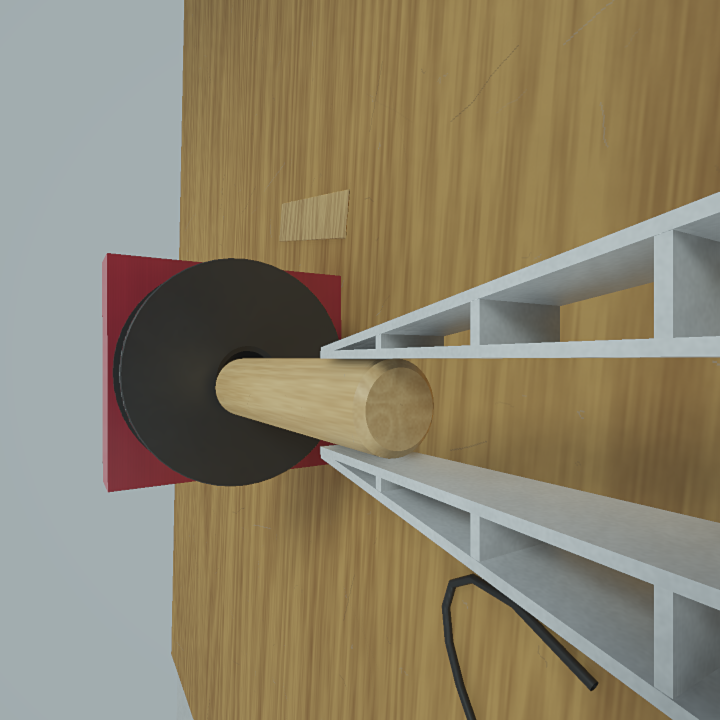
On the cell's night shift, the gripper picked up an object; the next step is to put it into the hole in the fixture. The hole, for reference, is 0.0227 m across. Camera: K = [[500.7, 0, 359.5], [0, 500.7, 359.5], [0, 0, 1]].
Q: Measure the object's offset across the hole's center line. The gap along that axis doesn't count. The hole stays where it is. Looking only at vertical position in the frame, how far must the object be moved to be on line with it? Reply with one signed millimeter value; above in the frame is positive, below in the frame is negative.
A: +3.7 mm

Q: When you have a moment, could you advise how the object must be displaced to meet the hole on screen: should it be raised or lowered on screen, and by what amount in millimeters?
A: Raised, 3.7 mm

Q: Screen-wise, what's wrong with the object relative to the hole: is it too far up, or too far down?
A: It's too far down on the screen.

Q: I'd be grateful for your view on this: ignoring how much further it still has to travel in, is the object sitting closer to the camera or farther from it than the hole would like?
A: closer
